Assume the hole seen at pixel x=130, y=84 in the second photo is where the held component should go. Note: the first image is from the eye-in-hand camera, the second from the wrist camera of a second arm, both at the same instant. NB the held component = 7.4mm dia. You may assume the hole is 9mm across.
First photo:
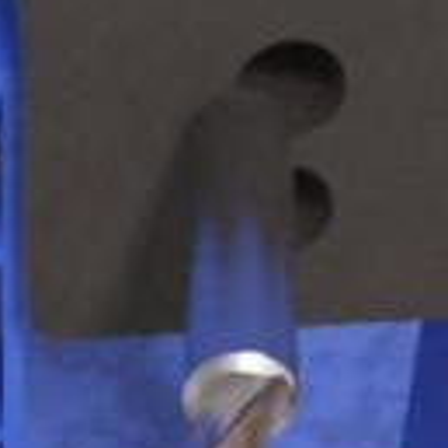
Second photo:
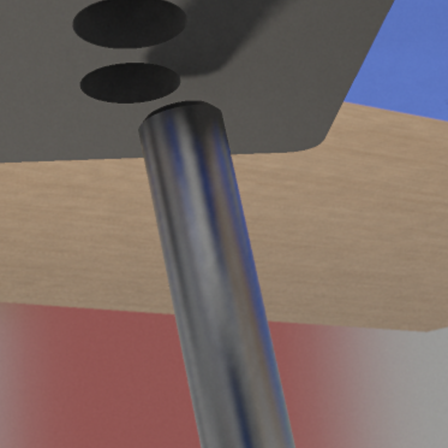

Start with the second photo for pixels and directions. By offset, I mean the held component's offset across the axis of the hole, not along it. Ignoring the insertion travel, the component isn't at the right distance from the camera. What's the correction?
Move it farther from the camera.
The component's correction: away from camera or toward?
Away from the camera.
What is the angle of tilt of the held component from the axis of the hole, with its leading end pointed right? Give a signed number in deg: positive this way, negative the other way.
-9
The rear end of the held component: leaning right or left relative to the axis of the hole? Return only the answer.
right
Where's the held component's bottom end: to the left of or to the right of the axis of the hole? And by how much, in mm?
right, 4.1 mm
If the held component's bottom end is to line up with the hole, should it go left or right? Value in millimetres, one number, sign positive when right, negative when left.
-4.1
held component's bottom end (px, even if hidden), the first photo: [243, 125]
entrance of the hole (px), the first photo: [289, 89]
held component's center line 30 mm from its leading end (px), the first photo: [241, 387]
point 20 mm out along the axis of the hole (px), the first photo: [336, 246]
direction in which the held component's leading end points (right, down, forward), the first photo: [-0.06, -0.52, 0.85]
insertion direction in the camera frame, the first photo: [-0.20, -0.53, 0.83]
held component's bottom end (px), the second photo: [178, 114]
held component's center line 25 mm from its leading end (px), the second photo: [237, 399]
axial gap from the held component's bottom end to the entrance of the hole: 3.4 mm
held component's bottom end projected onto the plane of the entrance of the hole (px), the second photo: [176, 78]
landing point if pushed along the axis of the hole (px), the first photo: [237, 100]
